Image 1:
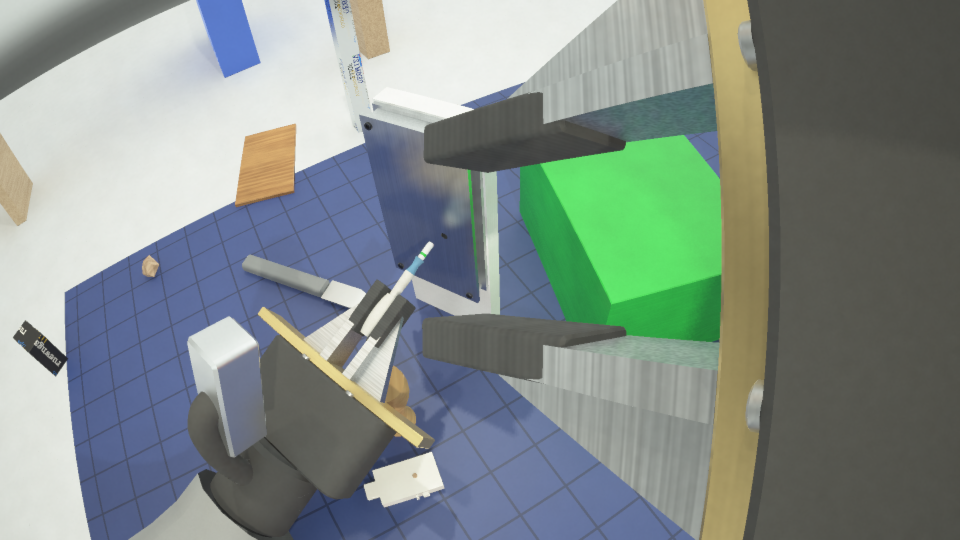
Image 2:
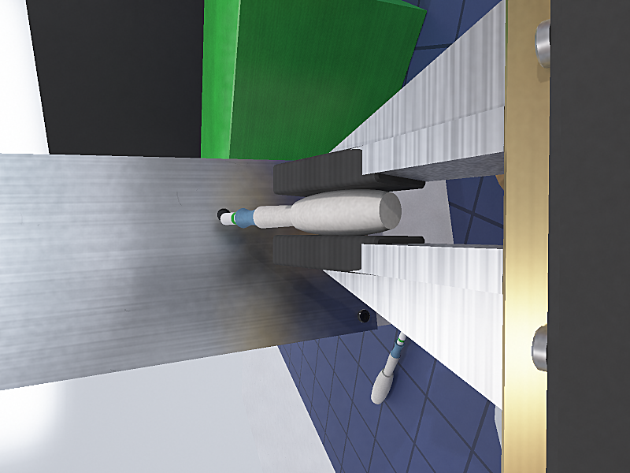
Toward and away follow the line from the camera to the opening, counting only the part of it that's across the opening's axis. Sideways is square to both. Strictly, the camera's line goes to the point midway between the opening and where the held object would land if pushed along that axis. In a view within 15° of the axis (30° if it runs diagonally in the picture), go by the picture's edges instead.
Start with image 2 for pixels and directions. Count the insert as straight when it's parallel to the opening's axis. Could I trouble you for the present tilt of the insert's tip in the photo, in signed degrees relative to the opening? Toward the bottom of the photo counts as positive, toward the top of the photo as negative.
-6°

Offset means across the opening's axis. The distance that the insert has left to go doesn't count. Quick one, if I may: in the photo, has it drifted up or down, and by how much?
Down, 2.9 mm

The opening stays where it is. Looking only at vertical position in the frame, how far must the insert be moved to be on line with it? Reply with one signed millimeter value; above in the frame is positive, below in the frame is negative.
+2.9 mm

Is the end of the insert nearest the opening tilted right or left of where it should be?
left

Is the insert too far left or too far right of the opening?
left

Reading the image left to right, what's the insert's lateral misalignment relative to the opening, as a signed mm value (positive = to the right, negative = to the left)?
-1.0 mm

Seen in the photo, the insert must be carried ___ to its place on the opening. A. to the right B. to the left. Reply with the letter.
A
